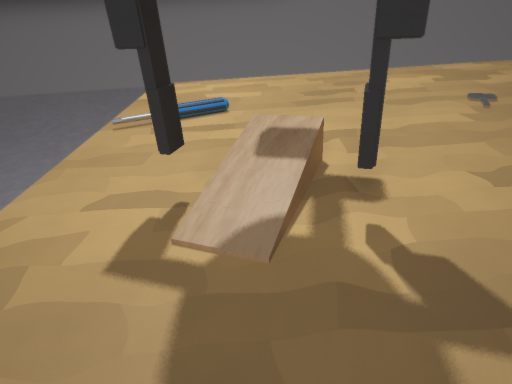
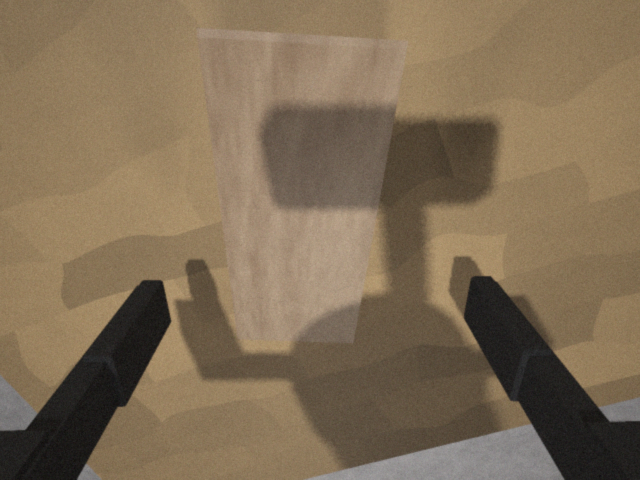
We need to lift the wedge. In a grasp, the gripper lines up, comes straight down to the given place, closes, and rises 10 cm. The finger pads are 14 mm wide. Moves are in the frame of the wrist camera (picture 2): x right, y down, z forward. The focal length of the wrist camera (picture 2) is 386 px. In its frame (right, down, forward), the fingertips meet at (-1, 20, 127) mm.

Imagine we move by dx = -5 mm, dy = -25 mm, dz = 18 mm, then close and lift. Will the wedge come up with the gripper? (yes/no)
yes

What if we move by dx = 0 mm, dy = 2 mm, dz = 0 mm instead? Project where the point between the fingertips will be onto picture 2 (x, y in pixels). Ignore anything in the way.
(317, 305)

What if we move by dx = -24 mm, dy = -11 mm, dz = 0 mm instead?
(243, 265)

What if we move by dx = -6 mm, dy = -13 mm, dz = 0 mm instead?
(300, 258)
